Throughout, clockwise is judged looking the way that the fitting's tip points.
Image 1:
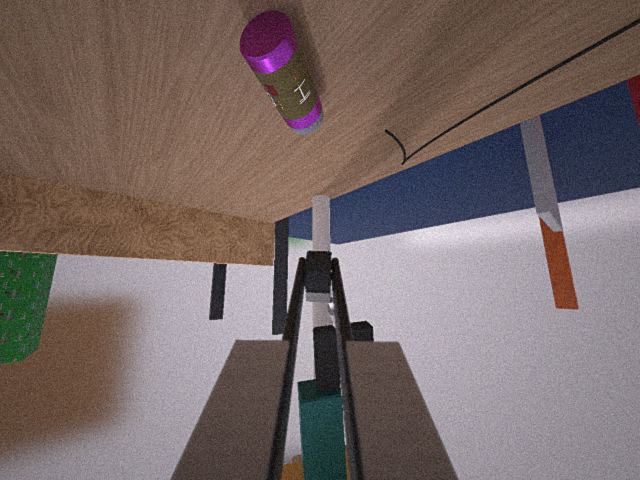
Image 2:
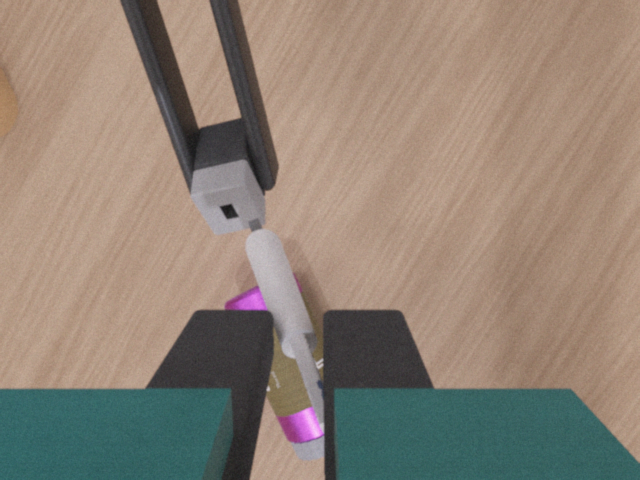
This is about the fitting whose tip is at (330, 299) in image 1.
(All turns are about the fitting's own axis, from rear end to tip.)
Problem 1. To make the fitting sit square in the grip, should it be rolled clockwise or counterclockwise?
Clockwise
